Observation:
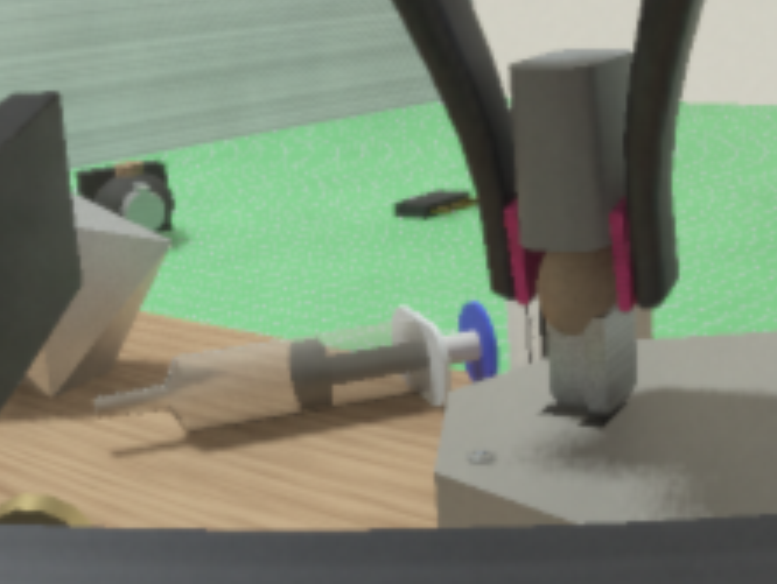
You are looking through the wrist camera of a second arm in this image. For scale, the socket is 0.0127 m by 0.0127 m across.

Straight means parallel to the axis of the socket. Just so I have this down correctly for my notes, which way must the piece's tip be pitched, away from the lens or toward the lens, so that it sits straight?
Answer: Toward
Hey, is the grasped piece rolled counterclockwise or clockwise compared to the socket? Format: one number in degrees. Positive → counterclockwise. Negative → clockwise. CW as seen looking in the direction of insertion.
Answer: -5
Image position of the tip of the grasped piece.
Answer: (590, 403)
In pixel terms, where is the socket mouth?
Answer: (579, 411)
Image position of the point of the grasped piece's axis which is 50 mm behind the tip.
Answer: (574, 102)
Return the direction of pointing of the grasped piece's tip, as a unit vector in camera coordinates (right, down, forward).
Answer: [0.08, 0.97, 0.22]
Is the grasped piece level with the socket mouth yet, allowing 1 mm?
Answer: yes
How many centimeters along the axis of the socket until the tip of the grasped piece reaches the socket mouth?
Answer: 0.05 cm
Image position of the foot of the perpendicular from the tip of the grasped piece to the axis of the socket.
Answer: (579, 408)
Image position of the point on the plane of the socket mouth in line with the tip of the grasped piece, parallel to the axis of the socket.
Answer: (590, 406)
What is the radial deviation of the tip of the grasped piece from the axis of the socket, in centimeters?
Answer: 0.29 cm
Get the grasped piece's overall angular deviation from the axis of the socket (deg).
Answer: 3°
